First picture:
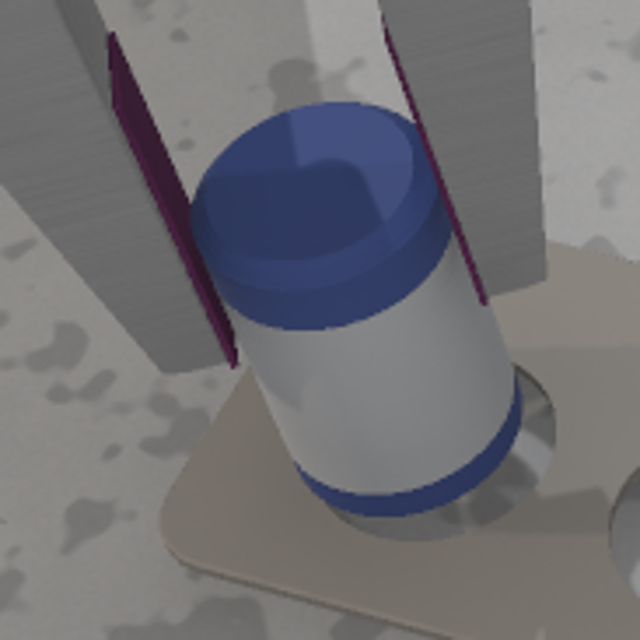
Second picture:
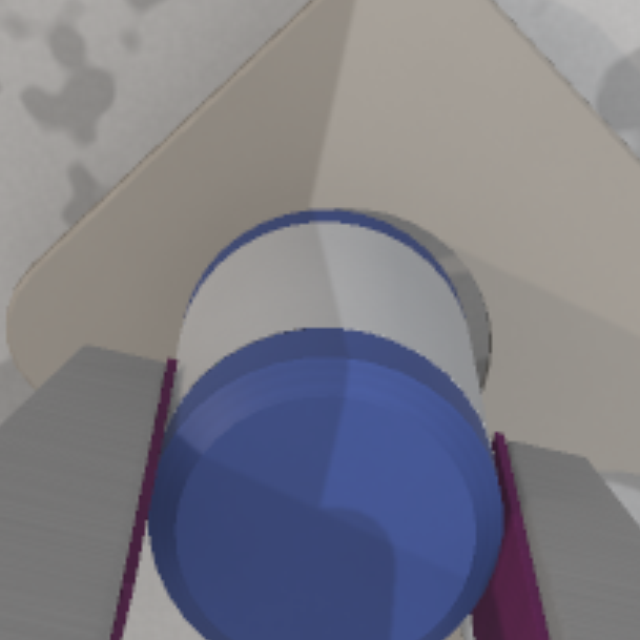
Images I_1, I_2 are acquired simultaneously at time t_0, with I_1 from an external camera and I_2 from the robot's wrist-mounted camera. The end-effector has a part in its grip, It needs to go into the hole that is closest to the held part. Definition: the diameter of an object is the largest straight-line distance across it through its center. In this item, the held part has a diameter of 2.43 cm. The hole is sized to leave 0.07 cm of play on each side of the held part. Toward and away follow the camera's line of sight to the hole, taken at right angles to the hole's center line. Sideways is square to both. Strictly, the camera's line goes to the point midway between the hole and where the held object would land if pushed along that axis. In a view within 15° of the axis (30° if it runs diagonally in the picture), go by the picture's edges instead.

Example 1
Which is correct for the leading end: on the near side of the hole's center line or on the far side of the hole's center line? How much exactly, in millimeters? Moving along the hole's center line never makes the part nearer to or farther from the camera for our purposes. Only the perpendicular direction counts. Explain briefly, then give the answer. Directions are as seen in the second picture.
The second picture: leading end at [324, 339], hole at [343, 350]
The first picture: leading end at [412, 435], hole at [433, 442]
Let g be the gap along the axis, d the offset away from the second picture's camera, and s the offset to the right in the second picture
s ≈ -1.5 mm
In the second picture it looks -1.3 mm out along the axis: 0.36 g + 0.93 d + 0.01 s = -1.3
In the first picture it looks 1.4 mm out along the axis: 0.65 g - 0.73 d + 0.23 s = 1.4
Solving: g = 0.8 mm, d = -1.7 mm
=> near side, 1.7 mm

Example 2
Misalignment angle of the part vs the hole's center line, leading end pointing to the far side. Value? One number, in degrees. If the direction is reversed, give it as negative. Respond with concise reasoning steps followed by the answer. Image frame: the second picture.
Leading end at [324, 339]
30 mm back along its center line: [325, 478]
If it were straight, that would be at [349, 485]
The difference has a component of 11.4 px to the near side
At about 12.63 px/mm, that's 11.4 / 12.63 = 0.9 mm
Its rear end leans asin(0.9 / 30) = 2° that way, so its leading end points to the far side
=> 2

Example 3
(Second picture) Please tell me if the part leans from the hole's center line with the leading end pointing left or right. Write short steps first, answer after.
Leading end at [324, 339]
30 mm back along its center line: [325, 478]
If it were straight, that would be at [349, 485]
The difference has a component of 22.4 px left
At about 13.88 px/mm, that's 22.4 / 13.88 = 1.6 mm
Its rear end leans asin(1.6 / 30) = 3° that way, so its leading end points right
=> right

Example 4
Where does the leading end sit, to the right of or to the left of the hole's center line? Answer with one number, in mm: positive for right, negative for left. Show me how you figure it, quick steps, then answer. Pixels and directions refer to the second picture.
Leading end at [324, 339], hole at [343, 350]
Gap along the axis ≈ 0.8 mm
Pushed straight in, it lands at [324, 336]
Its miss has a component of 16.9 px left
Scale that way ≈ 11.59 px/mm
Offset = 16.9 / 11.59 = 1.5 mm
=> -1.5
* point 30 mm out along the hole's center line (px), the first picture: [378, 253]
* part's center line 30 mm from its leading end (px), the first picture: [336, 247]
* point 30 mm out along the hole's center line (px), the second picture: [372, 498]
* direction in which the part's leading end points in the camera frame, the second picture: [0.00, -0.33, 0.94]
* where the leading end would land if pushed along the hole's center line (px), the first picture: [413, 439]

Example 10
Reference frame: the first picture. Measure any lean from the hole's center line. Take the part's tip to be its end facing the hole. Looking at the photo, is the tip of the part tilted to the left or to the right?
To the right.

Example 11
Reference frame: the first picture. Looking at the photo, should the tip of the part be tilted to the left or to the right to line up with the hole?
To the left.
